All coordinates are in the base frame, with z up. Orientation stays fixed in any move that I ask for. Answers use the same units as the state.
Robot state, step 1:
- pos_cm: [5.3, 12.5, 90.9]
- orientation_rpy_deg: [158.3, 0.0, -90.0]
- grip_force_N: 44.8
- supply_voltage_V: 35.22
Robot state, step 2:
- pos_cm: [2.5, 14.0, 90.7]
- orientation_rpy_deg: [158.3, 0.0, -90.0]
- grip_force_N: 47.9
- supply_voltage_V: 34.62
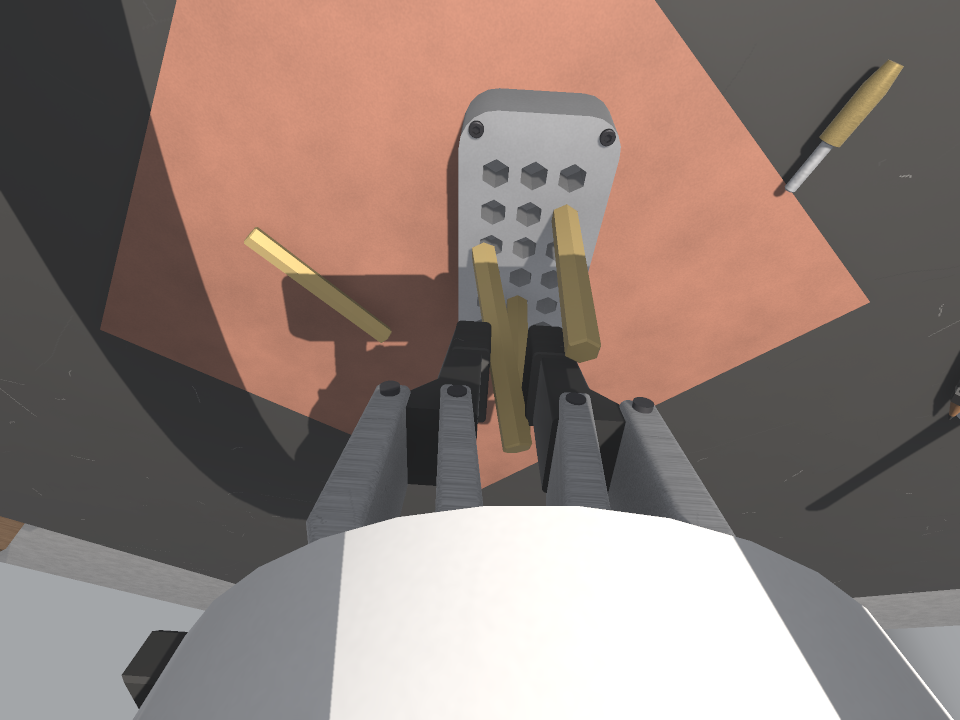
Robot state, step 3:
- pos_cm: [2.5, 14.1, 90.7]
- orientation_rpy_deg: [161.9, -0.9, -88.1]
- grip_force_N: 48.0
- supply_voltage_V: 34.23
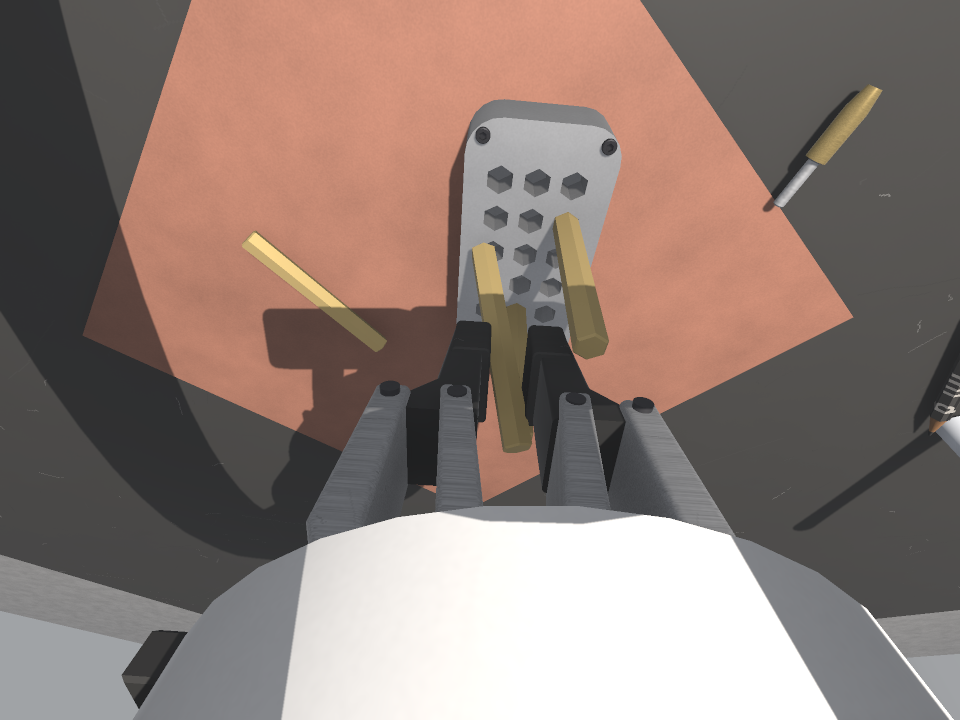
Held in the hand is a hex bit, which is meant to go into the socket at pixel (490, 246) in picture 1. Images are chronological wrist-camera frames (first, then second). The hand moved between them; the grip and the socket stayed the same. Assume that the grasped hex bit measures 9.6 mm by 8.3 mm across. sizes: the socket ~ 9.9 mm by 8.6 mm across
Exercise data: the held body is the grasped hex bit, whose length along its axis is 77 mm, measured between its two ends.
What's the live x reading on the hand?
2.5 cm

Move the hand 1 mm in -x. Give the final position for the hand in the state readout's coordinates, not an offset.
[2.4, 14.1, 90.7]

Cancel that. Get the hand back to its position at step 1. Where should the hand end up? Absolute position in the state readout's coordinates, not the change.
[5.3, 12.5, 90.9]

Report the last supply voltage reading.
34.23 V
